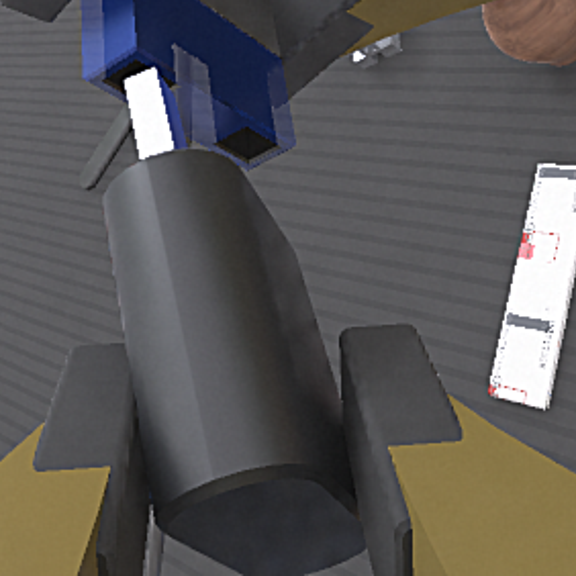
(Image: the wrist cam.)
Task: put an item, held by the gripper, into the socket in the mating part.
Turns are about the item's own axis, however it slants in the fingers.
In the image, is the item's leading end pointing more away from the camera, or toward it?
Away

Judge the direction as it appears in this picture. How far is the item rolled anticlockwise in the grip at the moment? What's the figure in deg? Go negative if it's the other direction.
+18

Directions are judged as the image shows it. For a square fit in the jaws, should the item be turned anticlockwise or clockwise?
Clockwise

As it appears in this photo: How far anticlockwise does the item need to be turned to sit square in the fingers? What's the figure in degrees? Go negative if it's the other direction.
-18

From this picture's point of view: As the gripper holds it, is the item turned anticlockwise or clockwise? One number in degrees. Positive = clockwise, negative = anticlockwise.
-18
